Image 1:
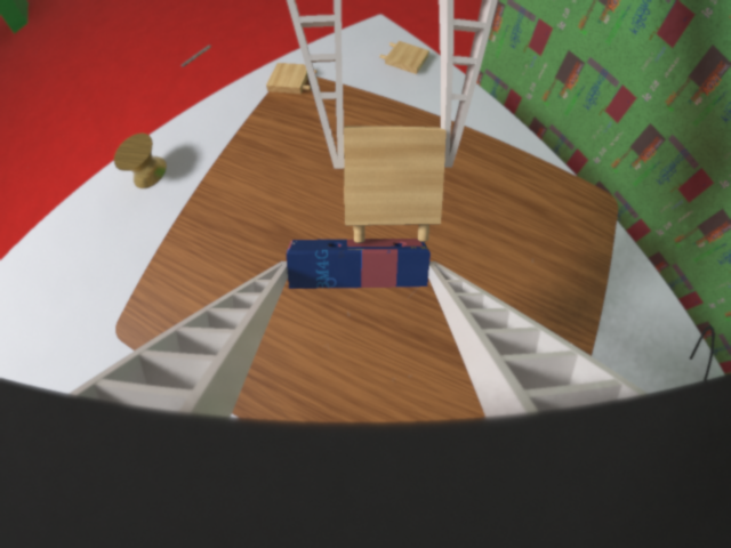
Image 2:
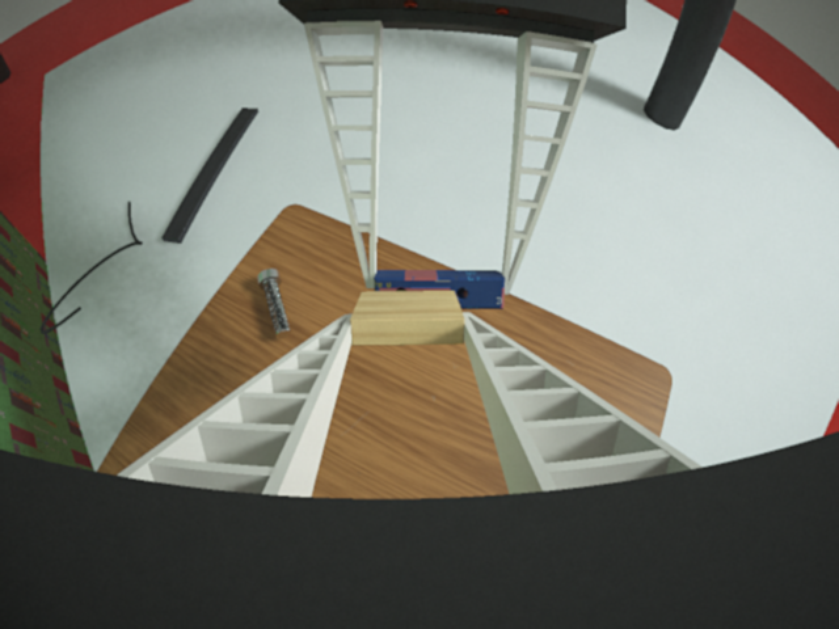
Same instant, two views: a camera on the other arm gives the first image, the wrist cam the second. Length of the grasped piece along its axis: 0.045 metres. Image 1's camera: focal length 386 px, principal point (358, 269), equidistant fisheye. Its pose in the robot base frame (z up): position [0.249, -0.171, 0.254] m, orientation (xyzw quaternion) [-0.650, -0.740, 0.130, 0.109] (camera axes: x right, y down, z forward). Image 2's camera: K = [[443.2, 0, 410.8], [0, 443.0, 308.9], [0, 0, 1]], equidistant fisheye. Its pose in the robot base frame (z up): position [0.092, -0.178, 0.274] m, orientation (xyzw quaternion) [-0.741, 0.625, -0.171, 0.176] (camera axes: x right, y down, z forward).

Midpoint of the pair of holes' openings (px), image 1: (367, 244)
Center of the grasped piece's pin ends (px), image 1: (391, 240)
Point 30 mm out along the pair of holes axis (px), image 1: (368, 169)
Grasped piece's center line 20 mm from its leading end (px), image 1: (392, 192)
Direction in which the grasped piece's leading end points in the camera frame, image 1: [0.01, 0.90, 0.43]
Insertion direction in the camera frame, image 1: [-0.01, 0.91, 0.42]
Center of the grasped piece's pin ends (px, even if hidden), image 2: (408, 296)
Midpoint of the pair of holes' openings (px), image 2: (431, 293)
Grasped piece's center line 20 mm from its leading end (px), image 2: (407, 310)
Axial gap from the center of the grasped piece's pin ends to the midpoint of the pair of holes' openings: 0.9 mm
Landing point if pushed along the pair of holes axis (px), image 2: (408, 296)
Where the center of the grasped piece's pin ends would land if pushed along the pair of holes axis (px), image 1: (391, 243)

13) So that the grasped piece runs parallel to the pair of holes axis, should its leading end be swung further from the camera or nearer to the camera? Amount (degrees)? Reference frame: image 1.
1° nearer

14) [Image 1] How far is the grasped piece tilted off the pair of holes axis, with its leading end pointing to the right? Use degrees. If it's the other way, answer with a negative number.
1

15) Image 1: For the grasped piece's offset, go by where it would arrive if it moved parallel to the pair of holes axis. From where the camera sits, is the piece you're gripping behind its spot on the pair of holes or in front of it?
Behind

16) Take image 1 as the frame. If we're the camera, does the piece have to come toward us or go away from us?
toward us

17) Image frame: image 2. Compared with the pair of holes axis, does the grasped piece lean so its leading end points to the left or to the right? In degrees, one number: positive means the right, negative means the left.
-1
